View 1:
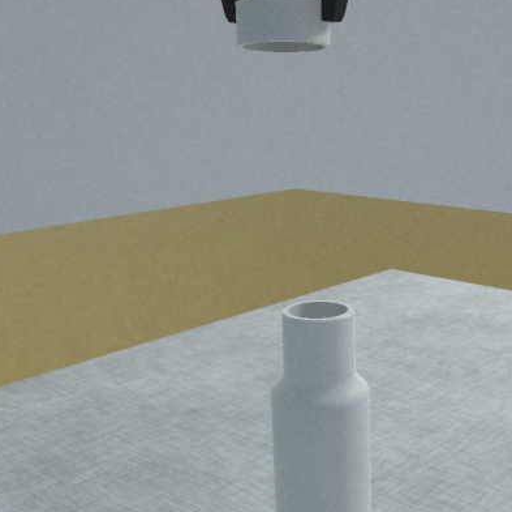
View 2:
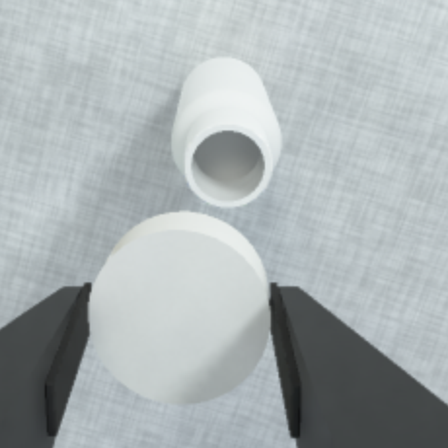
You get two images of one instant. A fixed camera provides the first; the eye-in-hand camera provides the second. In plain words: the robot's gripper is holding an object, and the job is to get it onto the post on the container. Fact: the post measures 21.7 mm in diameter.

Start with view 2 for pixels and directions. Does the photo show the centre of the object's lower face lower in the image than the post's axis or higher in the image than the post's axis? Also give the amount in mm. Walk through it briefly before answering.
Leading end at [184, 292], post at [227, 166]
Gap along the axis ≈ 74.8 mm
Pushed straight on, it lands at [195, 169]
Its miss has a component of 3.3 px down in the image
Scale that way ≈ 4.0 px/mm
Offset = 3.3 / 4.0 = 0.8 mm
=> 0.8 mm lower
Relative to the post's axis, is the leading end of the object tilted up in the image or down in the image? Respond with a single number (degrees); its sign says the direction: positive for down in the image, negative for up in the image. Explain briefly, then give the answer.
Leading end at [184, 292]
10 mm back along its center line: [179, 315]
If it were straight, that would be at [182, 320]
The difference has a component of 5.2 px up in the image
At about 6.53 px/mm, that's 5.2 / 6.53 = 0.8 mm
Its tail end leans asin(0.8 / 10) = 5° that way, so its leading end points down in the image
=> 5
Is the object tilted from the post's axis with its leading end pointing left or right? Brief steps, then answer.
Leading end at [184, 292]
10 mm back along its center line: [179, 315]
If it were straight, that would be at [182, 320]
The difference has a component of 2.8 px left
At about 7.08 px/mm, that's 2.8 / 7.08 = 0.4 mm
Its tail end leans asin(0.4 / 10) = 2° that way, so its leading end points right
=> Right
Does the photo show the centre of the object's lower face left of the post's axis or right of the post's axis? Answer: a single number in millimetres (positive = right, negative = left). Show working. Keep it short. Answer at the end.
Leading end at [184, 292], post at [227, 166]
Gap along the axis ≈ 74.8 mm
Pushed straight on, it lands at [195, 169]
Its miss has a component of 32.8 px left
Scale that way ≈ 4.13 px/mm
Offset = 32.8 / 4.13 = 7.9 mm
=> -7.9
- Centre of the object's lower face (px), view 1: [284, 47]
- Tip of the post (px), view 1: [318, 309]
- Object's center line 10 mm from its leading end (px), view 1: [282, 9]
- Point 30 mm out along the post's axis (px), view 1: [315, 209]
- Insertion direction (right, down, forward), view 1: [0.00, 0.97, 0.25]
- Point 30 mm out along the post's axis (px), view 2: [230, 202]
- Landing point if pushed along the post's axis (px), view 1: [293, 307]
